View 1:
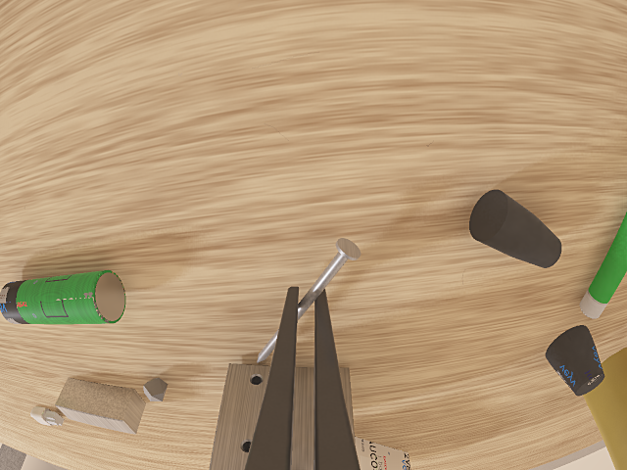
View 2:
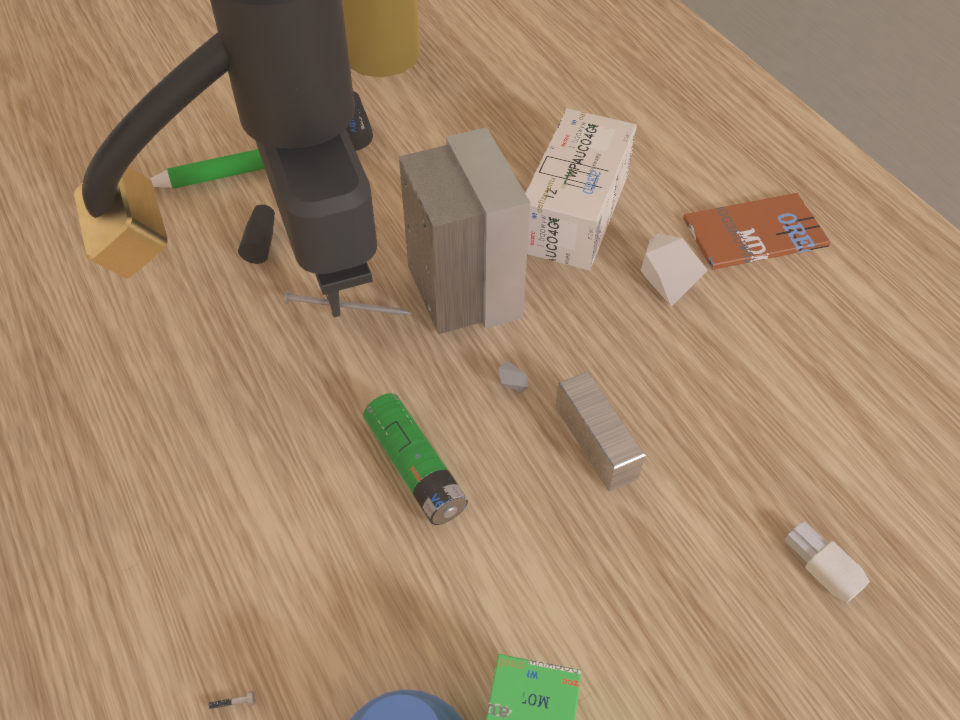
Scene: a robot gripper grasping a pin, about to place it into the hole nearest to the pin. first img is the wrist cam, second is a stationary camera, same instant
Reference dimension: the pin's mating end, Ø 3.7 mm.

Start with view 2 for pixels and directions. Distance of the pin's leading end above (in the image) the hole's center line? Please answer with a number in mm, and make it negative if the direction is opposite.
-0.4
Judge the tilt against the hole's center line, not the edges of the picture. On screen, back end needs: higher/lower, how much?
Lower, 23°
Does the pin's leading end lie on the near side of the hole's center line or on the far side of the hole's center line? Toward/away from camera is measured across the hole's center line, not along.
far side
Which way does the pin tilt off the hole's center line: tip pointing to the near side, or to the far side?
near side
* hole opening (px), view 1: [256, 379]
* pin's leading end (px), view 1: [257, 362]
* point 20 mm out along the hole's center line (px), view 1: [252, 352]
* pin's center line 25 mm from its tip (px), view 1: [282, 331]
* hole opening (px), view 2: [429, 307]
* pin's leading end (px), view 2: [411, 313]
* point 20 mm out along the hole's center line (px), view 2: [395, 316]
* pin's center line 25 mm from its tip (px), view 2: [367, 307]
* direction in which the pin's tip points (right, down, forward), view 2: [0.99, 0.13, -0.02]
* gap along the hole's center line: 10.3 mm
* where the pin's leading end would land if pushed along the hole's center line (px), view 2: [428, 308]
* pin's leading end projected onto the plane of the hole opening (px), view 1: [259, 375]
